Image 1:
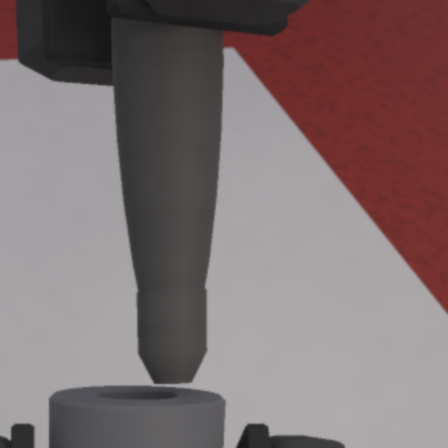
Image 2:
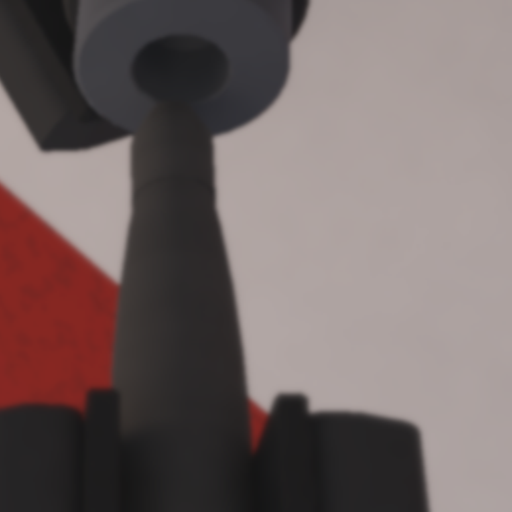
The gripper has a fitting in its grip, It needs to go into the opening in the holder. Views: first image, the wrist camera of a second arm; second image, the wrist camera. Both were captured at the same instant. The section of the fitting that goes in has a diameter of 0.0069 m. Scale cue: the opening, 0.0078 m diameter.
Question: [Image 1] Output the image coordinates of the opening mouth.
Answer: (136, 394)
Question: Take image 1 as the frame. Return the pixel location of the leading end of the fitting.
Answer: (172, 383)
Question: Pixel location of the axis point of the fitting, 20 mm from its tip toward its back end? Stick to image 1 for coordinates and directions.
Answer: (169, 175)
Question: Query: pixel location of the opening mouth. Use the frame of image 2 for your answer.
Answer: (180, 72)
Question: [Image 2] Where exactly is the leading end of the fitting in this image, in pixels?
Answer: (171, 116)
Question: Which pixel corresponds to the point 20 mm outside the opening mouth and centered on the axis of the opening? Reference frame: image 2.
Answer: (167, 280)
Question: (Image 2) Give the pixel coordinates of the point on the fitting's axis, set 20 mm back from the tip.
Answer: (176, 319)
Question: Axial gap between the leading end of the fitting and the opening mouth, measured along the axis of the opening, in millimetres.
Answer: 1.0 mm
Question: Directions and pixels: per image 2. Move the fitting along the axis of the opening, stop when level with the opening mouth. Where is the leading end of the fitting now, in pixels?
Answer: (171, 106)
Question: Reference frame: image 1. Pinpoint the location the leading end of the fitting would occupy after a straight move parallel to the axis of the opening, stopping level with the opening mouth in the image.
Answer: (172, 393)
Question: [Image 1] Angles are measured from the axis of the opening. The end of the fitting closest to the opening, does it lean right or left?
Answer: It leans right.
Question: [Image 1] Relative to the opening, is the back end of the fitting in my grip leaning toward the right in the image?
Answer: No
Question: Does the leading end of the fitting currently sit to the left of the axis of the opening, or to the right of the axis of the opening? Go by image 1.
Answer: Right
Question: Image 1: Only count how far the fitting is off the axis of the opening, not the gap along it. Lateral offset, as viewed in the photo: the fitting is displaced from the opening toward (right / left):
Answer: Right
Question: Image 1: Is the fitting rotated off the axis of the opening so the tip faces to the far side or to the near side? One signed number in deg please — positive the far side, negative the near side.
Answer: -3
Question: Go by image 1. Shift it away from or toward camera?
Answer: Toward
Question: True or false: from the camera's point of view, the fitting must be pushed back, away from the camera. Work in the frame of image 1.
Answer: False
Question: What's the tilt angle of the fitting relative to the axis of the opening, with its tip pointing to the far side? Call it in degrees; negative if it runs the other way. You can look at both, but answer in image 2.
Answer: 1
